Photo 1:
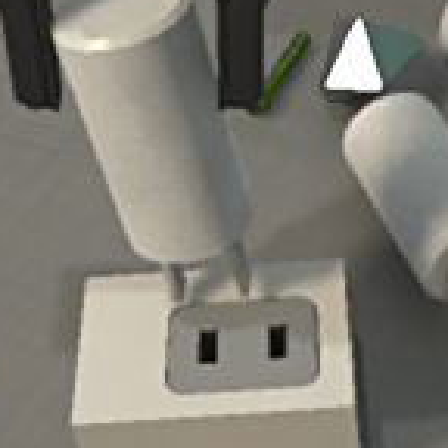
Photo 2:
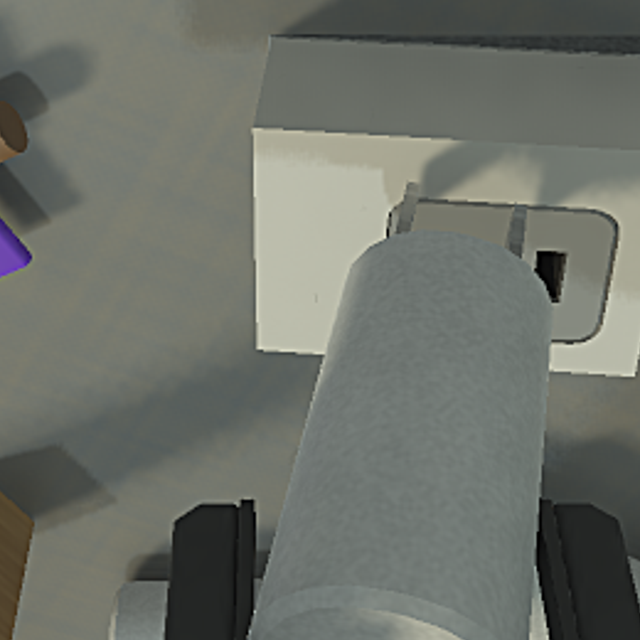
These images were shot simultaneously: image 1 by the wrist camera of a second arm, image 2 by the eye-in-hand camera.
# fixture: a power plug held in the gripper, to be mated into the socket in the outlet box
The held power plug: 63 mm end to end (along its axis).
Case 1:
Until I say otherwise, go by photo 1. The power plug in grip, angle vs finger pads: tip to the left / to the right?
right
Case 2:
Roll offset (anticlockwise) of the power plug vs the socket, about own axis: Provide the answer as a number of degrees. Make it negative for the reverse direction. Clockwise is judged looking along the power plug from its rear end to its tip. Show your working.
Across its tip, its midline runs from [177, 293] to [250, 286]
Matched to the socket, that would run from [177, 295] to [250, 284]
So it's rolled about 5° clockwise
Answer: -5
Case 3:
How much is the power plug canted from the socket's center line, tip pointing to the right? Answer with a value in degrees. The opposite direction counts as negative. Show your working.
Tip at [213, 290]
50 mm back along its center line: [141, 71]
If it were straight, that would be at [175, 70]
The difference has a component of 33.9 px to the left
At about 6.26 px/mm, that's 33.9 / 6.26 = 5.4 mm
Its rear end leans asin(5.4 / 50) = 6° that way, so its tip points to the right
Answer: 6
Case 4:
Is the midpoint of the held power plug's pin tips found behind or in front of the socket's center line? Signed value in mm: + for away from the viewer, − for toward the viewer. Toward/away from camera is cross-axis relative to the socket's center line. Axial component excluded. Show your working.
Photo 1: tip at [213, 290], socket at [242, 343]
Photo 2: tip at [462, 212], socket at [497, 273]
Let g be the gap along the axis, d the offset away from photo 1's camera, and s the offset to the right in photo 1
s ≈ -3.6 mm
In photo 1 it looks 10.8 mm out along the axis: 0.68 g + 0.73 d + 0.01 s = 10.8
In photo 2 it looks -7.3 mm out along the axis: 0.67 g - 0.75 d = -7.3
Solving: g = 2.8 mm, d = 12.2 mm
Answer: 12.2
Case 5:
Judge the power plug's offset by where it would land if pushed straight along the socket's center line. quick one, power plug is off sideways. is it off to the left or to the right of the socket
to the left
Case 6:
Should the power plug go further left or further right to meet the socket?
right
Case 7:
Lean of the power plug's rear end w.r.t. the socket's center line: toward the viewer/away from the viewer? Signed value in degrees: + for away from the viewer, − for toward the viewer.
2
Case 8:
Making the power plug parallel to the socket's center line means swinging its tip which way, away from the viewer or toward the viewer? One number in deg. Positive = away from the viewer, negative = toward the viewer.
2
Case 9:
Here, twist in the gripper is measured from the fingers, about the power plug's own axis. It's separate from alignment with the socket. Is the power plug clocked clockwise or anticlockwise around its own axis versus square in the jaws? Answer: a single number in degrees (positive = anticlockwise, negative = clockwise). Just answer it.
-5
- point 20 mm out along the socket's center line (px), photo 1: [230, 265]
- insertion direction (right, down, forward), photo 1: [0.10, 0.67, 0.74]
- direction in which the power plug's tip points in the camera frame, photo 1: [0.21, 0.67, 0.71]
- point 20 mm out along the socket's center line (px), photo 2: [502, 392]
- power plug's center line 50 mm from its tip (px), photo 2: [403, 555]
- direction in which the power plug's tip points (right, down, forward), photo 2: [0.21, -0.55, 0.81]
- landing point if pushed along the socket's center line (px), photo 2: [462, 198]
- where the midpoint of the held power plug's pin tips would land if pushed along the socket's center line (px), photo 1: [215, 300]
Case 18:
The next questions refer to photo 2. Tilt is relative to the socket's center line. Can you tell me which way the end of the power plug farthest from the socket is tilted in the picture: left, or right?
Left
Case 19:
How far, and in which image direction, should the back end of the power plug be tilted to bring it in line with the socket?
6° to the right
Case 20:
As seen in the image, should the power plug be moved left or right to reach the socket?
Right
